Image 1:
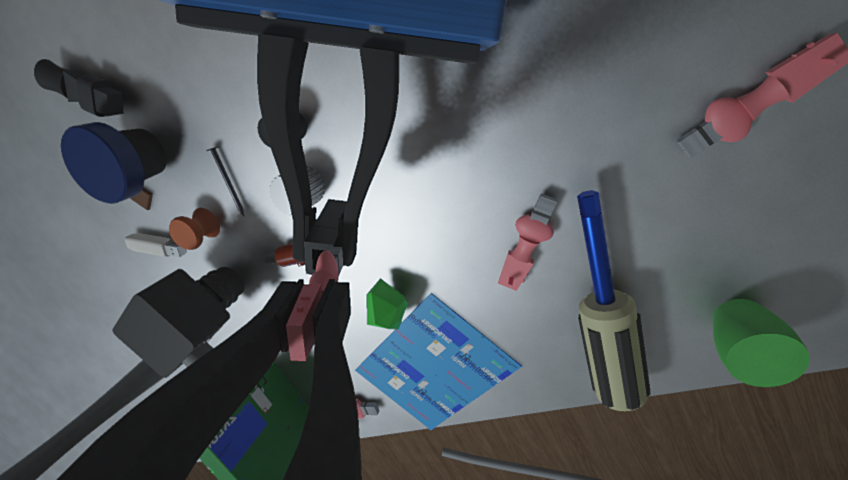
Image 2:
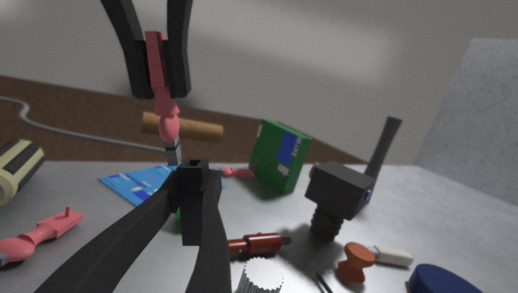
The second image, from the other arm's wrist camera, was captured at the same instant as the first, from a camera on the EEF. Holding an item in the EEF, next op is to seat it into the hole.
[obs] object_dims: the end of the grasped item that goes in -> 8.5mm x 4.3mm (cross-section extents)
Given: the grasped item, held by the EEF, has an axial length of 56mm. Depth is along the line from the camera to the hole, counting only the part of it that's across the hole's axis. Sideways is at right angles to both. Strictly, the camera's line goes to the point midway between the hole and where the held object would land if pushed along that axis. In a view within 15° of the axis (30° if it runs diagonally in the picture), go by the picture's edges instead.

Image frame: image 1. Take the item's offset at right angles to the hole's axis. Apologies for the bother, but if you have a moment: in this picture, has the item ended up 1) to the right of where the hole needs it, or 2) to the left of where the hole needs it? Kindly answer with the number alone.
1
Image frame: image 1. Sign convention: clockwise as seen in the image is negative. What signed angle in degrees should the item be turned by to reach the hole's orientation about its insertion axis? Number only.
-6
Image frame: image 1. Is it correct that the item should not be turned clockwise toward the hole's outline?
No
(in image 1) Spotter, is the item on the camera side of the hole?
Yes
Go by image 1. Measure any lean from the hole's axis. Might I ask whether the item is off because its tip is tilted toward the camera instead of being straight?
No
